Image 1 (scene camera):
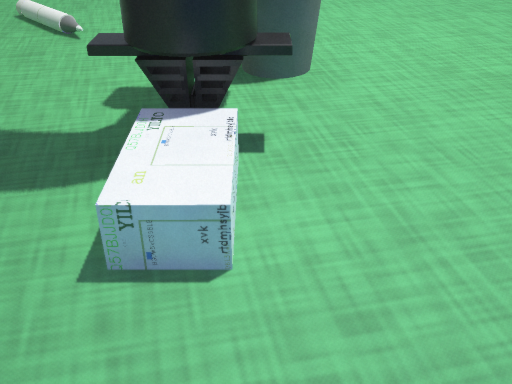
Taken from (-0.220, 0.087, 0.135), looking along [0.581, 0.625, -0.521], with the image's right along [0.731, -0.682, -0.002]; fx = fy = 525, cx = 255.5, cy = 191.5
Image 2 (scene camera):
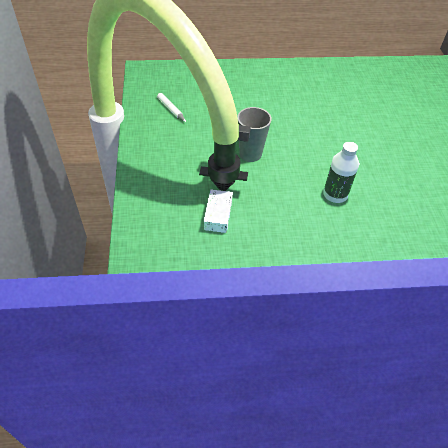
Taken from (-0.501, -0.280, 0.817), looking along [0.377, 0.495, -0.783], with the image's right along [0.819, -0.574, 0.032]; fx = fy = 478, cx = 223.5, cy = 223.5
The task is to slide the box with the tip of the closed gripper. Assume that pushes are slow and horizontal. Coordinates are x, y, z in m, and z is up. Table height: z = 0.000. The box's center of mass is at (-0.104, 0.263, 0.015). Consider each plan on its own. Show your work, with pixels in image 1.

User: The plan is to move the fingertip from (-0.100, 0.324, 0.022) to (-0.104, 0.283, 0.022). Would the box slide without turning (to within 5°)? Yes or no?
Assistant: Center of mass: (181, 178)
Path: (117, 122) to (154, 150)
Looking along the push, its line passes 0.002 m right of the center of mass.
The fingertip meets that side 53° from head-on, so it slides along it, and the force ends up left of the center of mass.
That turns it clockwise.
Answer: No

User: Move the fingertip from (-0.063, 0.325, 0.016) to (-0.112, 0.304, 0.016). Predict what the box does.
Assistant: Center of mass: (181, 178)
Path: (173, 113) to (117, 152)
Looking along the push, its line passes 0.041 m right of the center of mass.
Pushing on the right turns it counterclockwise.
Answer: It slides, and turns counterclockwise by about 25° (seen from above).

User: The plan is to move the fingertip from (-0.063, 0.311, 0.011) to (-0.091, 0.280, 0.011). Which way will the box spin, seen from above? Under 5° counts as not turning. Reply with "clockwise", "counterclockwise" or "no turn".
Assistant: Center of mass: (181, 178)
Path: (190, 129) to (181, 164)
Looking along the push, its line passes 0.003 m right of the center of mass.
That leaves almost no lever to turn it.
Answer: no turn
